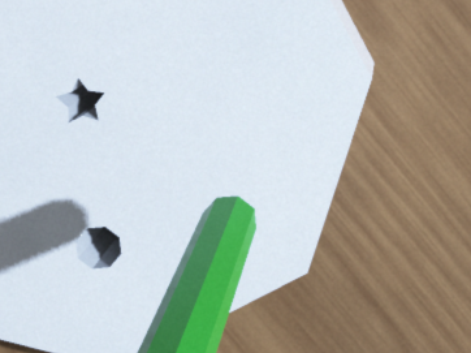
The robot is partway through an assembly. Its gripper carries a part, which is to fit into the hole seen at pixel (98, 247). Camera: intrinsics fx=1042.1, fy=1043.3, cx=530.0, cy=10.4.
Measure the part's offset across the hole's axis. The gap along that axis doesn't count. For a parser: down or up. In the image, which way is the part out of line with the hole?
up
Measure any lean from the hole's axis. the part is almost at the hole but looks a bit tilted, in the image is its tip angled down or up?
its tip is angled up.
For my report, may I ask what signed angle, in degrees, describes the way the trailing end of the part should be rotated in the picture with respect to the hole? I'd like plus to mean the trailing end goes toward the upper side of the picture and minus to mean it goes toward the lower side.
+4°
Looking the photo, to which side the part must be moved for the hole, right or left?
Left
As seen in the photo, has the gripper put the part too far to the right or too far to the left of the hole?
It has put it too far to the right.
